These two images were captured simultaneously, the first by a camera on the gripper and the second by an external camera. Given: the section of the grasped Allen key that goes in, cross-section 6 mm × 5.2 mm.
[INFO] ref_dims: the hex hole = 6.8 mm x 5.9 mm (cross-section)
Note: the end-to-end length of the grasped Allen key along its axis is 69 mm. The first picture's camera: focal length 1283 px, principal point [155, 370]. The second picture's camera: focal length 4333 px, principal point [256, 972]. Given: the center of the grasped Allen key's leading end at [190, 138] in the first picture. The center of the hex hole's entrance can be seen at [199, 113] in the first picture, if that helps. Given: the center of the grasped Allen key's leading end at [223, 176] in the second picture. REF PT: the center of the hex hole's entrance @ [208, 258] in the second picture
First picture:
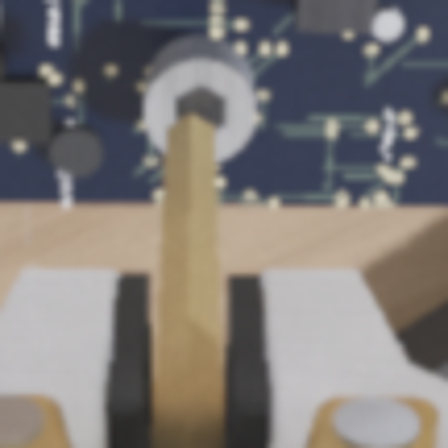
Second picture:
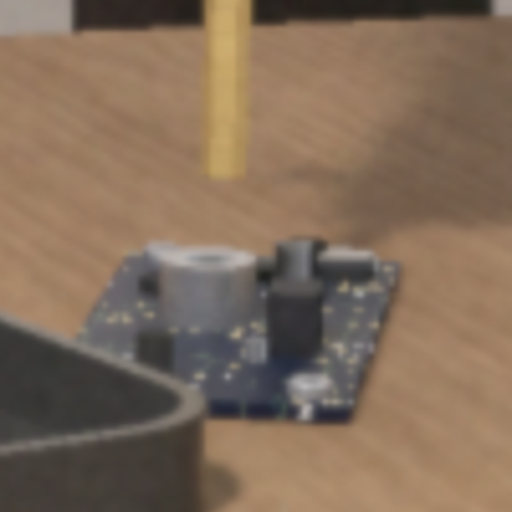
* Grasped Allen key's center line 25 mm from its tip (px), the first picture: [189, 252]
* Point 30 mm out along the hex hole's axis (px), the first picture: [201, 238]
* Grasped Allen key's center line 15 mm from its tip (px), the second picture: [226, 61]
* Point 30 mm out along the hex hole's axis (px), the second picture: [213, 29]
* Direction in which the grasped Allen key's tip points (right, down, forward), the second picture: [-0.02, 0.93, 0.37]
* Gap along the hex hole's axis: 10.7 mm
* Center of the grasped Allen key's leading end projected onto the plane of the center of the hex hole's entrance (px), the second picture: [222, 256]
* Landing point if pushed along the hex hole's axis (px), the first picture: [190, 100]

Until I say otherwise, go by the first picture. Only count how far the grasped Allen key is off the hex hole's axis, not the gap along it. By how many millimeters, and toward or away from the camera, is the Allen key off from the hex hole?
1.6 mm toward the camera.

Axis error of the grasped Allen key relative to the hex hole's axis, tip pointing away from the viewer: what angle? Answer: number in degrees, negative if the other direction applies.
0

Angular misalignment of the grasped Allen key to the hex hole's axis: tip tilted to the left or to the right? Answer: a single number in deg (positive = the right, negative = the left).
0
